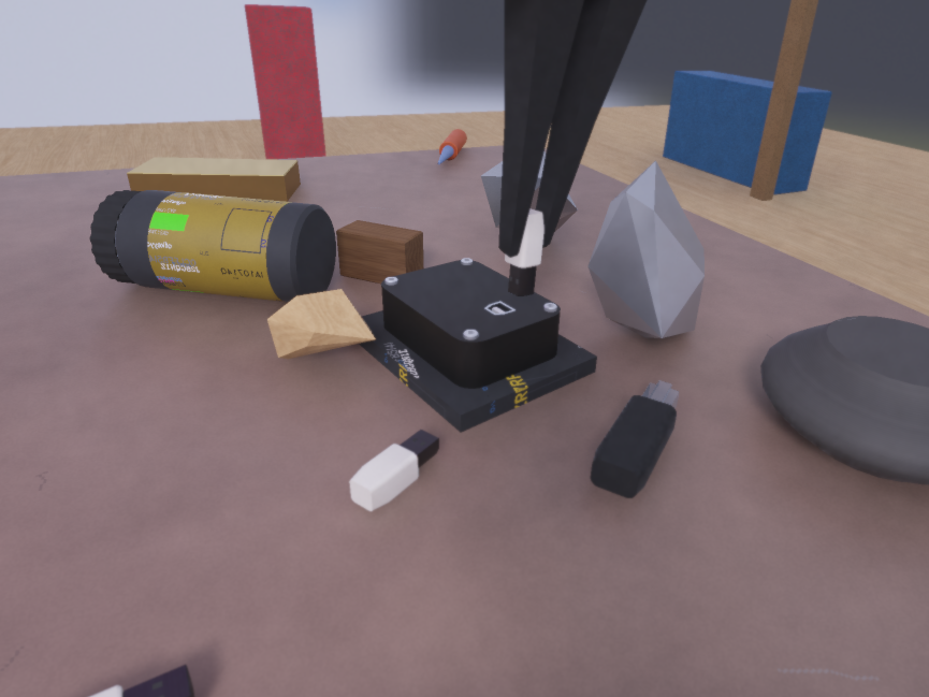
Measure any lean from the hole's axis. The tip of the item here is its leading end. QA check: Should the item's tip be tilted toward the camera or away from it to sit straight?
The tip should be tilted 5° away from the camera.

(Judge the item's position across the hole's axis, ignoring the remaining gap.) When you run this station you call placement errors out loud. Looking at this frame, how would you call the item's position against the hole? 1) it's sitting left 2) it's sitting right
2

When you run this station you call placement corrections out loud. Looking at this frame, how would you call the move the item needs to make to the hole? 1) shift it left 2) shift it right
1

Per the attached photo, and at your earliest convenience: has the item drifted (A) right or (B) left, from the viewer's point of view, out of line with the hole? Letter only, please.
A

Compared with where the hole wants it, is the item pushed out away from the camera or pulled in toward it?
Pulled in

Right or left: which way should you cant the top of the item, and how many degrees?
Left, 2 degrees

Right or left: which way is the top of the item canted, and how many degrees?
Right, 2 degrees

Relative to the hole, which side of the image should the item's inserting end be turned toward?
Right
